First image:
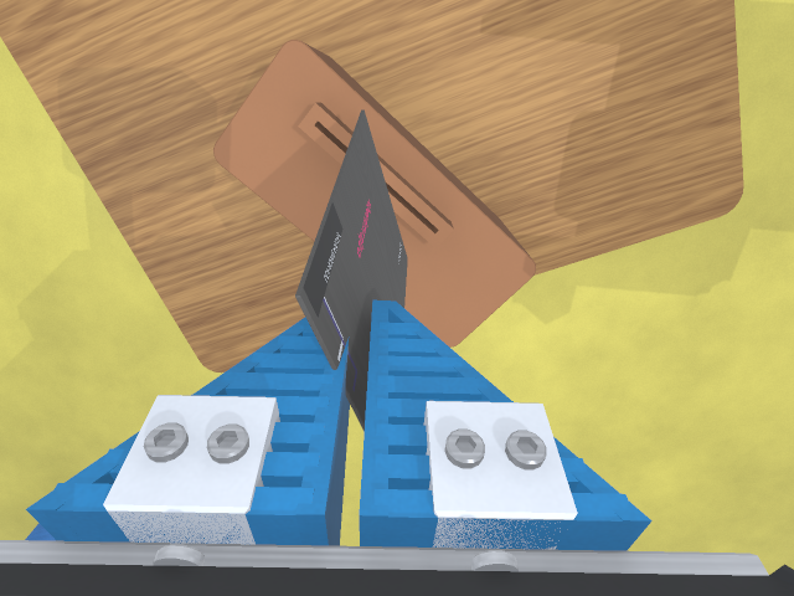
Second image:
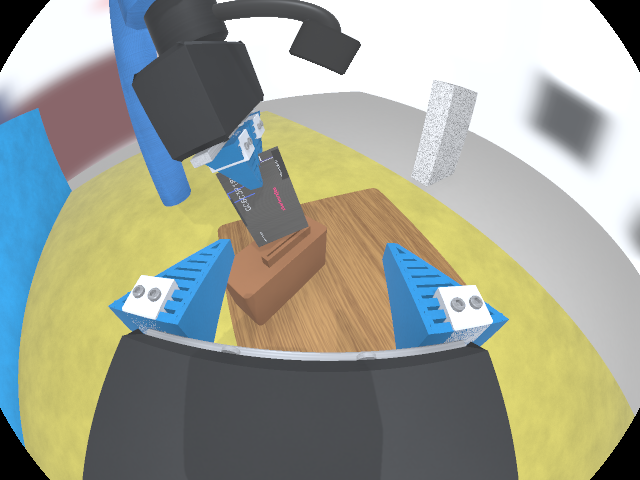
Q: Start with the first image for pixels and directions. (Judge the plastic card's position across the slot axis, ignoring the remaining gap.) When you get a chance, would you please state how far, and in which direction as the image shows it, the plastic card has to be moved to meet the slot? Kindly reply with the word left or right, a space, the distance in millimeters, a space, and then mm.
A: left 2.8 mm
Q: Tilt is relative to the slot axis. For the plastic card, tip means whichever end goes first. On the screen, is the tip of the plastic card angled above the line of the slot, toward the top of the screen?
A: Yes
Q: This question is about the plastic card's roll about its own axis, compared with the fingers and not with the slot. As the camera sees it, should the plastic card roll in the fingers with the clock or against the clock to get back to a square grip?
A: with the clock
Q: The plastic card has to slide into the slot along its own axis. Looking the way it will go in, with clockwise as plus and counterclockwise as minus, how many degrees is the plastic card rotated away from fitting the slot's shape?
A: +34°
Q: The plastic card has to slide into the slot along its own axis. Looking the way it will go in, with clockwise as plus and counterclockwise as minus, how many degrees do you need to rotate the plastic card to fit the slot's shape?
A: -34°
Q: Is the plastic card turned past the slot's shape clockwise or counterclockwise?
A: clockwise
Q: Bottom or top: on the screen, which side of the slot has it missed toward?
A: bottom
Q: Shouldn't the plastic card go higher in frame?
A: Yes
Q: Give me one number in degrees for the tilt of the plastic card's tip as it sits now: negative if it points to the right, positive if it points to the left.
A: -3°
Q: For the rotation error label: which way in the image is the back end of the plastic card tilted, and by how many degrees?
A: Left, 3°
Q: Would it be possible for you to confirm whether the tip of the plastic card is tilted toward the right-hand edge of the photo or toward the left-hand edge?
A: It is tilted toward the right-hand edge.
